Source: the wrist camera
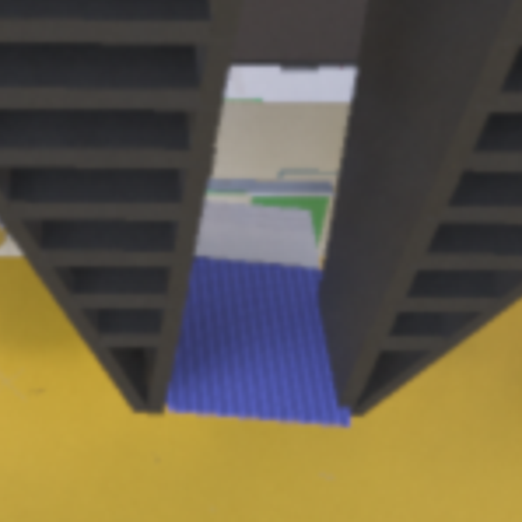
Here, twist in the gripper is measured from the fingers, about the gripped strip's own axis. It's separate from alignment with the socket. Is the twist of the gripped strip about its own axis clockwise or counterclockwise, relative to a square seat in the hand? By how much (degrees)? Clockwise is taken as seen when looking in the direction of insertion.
Clockwise, 7°

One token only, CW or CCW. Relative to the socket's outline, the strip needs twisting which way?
CCW

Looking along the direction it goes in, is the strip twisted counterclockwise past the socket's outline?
No.

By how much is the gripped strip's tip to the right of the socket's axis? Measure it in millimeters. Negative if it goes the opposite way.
-3.6

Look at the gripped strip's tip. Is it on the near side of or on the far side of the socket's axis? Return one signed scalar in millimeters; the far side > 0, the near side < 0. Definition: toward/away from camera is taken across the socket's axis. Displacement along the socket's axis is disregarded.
-8.2

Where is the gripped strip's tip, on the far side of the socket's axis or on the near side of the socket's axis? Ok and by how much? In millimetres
Near side, 8.2 mm

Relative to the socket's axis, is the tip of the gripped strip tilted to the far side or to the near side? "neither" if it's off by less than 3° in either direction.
neither

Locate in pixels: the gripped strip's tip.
[230, 205]

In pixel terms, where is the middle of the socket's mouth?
[256, 187]

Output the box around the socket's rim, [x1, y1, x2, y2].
[177, 180, 336, 194]

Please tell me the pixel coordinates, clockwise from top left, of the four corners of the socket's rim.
[179, 180], [336, 181], [334, 194], [177, 192]

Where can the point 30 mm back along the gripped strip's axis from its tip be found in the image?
[256, 392]

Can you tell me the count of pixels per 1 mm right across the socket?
7.6

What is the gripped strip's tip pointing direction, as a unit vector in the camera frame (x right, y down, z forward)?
[0.01, -0.74, 0.67]

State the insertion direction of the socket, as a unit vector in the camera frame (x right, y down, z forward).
[0.01, -0.74, 0.67]

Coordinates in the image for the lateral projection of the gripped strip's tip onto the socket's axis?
[266, 247]

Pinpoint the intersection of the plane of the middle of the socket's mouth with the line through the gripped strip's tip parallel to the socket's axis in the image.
[222, 145]
